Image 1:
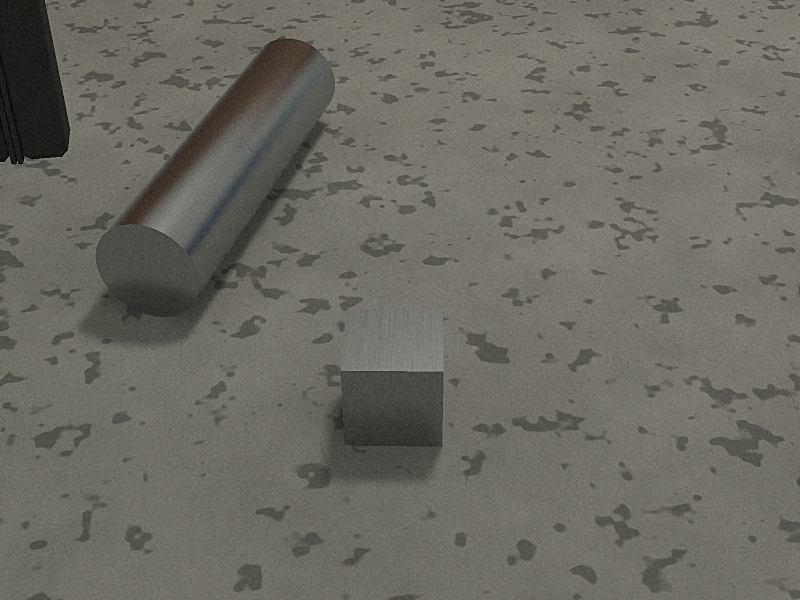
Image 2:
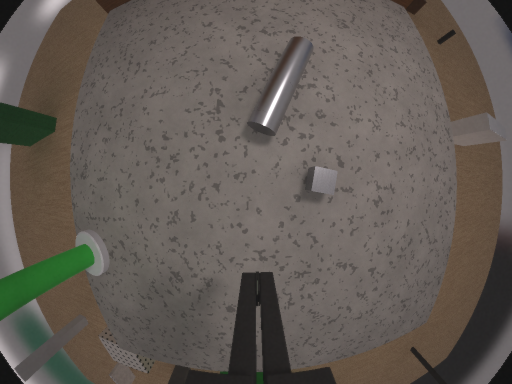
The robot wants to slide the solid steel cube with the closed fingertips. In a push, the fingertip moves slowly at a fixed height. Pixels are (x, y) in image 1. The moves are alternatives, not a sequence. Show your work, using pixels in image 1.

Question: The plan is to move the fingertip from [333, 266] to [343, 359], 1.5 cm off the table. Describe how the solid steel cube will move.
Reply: Center of mass: [393, 377]
Looking along the push, its line passes 1.5 cm right of the center of mass.
Pushing on the right turns it counterclockwise.
Answer: It slides, and turns counterclockwise by about 20° (seen from above).

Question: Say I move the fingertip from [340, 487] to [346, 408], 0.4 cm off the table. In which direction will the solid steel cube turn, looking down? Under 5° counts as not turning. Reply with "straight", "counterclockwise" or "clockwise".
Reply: Center of mass: [393, 377]
Looking along the push, its line passes 1.5 cm left of the center of mass.
Pushing on the left turns it clockwise.
Answer: clockwise

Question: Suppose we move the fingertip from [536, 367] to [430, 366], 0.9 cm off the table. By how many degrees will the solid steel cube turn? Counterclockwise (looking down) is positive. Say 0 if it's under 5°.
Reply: Center of mass: [393, 377]
Looking along the push, its line passes 1.3 cm right of the center of mass.
Pushing on the right turns it counterclockwise.
Answer: 25

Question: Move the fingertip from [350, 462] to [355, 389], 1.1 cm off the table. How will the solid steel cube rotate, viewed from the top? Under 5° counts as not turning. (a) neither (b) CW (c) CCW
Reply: Center of mass: [393, 377]
Looking along the push, its line passes 1.2 cm left of the center of mass.
Pushing on the left turns it clockwise.
Answer: b

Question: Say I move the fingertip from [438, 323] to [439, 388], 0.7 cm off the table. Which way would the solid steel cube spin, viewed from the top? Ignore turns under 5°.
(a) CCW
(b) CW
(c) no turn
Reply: Center of mass: [393, 377]
Looking along the push, its line passes 1.5 cm left of the center of mass.
Pushing on the left turns it clockwise.
Answer: b

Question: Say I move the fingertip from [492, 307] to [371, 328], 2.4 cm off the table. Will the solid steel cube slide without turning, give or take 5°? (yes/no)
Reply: Center of mass: [393, 377]
Looking along the push, its line passes 1.6 cm right of the center of mass.
Pushing on the right turns it counterclockwise.
Answer: no

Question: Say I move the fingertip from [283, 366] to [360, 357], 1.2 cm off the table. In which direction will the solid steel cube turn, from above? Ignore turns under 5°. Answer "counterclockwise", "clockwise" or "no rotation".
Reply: Center of mass: [393, 377]
Looking along the push, its line passes 1.6 cm left of the center of mass.
Pushing on the left turns it clockwise.
Answer: clockwise

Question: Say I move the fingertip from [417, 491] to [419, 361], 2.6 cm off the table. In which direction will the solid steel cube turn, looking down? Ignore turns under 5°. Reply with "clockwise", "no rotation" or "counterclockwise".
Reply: Center of mass: [393, 377]
Looking along the push, its line passes 0.8 cm right of the center of mass.
Pushing on the right turns it counterclockwise.
Answer: counterclockwise
